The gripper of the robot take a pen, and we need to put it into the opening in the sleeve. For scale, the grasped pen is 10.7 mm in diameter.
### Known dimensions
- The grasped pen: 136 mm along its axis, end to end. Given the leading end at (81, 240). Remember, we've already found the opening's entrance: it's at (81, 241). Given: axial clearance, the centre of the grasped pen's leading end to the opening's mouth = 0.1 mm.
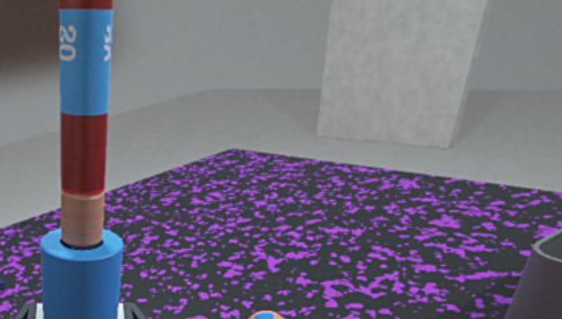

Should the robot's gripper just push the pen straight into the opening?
Yes. It's lined up and straight, so slide it straight in.
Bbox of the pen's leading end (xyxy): [64, 234, 98, 247]
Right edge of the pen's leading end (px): (98, 241)
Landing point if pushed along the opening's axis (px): (81, 241)
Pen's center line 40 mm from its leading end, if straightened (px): (85, 63)
